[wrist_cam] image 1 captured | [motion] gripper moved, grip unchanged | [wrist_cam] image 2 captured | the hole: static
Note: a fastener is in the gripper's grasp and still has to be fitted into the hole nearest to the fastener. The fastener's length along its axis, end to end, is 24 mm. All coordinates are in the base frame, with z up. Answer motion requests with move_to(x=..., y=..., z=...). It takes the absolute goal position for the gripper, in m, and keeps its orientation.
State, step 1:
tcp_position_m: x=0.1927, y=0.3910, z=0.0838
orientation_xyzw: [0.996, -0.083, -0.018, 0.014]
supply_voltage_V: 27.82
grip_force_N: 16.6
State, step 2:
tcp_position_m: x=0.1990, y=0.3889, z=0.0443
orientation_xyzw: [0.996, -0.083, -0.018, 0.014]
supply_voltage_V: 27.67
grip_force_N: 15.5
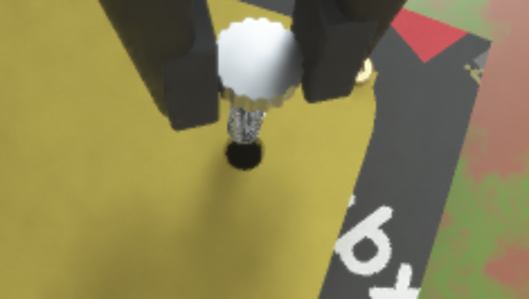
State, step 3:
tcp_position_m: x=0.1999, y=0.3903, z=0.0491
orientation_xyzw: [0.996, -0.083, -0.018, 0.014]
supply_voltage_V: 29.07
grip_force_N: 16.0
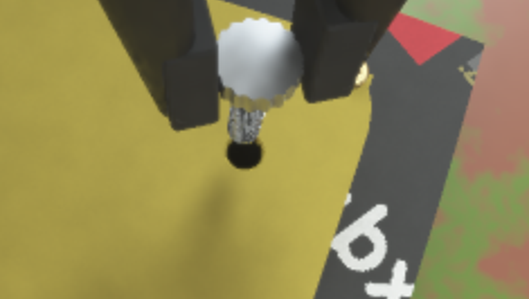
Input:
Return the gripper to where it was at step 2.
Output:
move_to(x=0.1990, y=0.3889, z=0.0443)
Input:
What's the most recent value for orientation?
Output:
[0.996, -0.083, -0.018, 0.014]
